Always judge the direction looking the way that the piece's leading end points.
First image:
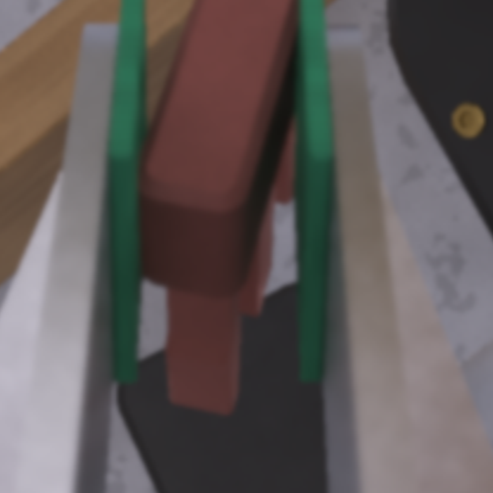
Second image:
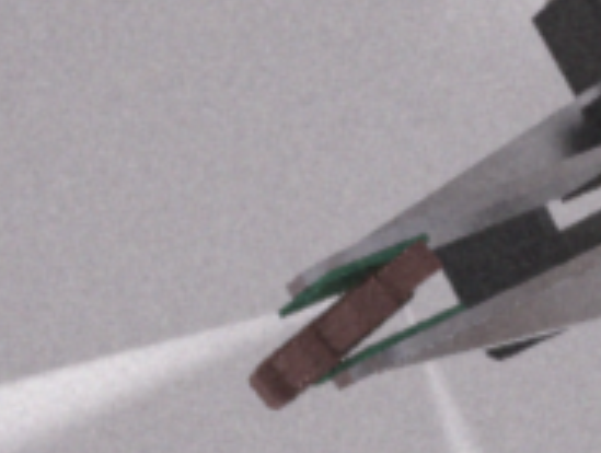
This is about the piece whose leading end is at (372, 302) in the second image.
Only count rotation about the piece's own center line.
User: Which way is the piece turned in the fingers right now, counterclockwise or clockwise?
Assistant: Clockwise
